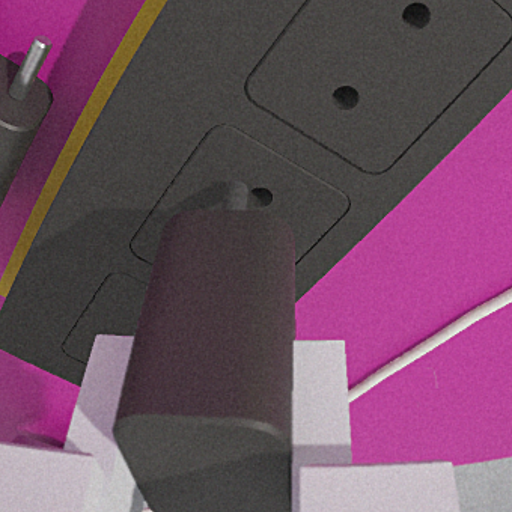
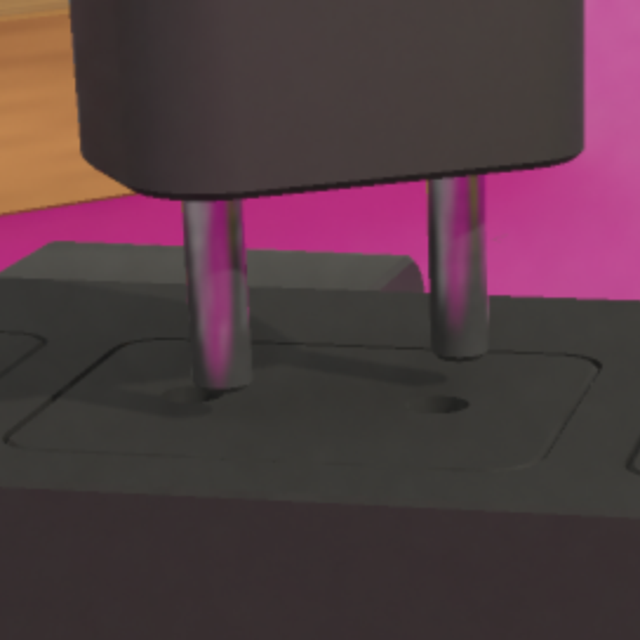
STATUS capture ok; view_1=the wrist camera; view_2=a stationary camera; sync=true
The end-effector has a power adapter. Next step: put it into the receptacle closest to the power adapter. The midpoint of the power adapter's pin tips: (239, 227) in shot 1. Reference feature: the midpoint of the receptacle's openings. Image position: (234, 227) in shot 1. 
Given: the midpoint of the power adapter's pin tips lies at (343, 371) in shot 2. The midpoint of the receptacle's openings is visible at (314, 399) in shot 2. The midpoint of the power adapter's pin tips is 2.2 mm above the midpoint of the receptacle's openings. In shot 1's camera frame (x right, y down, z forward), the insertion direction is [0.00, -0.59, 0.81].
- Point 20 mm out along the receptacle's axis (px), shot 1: (224, 300)
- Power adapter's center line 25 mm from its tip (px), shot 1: (228, 324)
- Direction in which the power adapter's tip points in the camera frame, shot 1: [0.00, -0.59, 0.81]
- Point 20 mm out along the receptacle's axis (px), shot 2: (301, 128)
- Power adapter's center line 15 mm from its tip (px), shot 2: (335, 168)
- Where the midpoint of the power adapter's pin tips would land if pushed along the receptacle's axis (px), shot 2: (344, 400)
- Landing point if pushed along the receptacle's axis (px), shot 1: (240, 220)
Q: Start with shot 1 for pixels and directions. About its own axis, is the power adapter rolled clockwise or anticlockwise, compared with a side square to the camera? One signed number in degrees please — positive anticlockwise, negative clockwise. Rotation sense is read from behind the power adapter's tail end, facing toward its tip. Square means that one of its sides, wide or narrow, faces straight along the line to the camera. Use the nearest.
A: 9
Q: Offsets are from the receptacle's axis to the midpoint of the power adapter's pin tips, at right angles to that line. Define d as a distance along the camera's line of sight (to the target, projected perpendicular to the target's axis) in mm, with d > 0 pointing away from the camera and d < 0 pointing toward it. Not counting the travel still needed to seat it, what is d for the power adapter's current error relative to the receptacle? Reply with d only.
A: -2
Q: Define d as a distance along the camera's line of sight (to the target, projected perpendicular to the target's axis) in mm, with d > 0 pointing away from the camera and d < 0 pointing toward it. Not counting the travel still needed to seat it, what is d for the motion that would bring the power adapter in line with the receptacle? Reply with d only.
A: 2
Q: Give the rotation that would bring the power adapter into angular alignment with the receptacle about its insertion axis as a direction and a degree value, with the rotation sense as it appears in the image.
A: clockwise 36 deg
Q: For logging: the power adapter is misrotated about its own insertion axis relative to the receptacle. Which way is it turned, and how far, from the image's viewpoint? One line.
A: counterclockwise 36 degrees
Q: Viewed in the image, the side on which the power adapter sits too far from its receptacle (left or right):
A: Right
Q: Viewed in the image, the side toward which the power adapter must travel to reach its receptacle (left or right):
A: Left
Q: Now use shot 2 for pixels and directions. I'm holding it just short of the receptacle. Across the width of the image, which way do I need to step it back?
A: To the left.
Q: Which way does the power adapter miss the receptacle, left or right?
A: right
